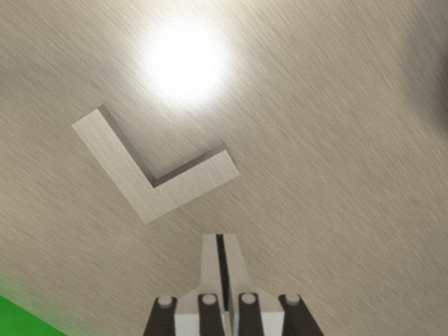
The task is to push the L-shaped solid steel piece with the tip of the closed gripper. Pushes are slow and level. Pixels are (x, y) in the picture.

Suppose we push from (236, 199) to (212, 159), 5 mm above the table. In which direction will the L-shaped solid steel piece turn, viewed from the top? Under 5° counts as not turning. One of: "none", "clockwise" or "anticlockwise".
anticlockwise
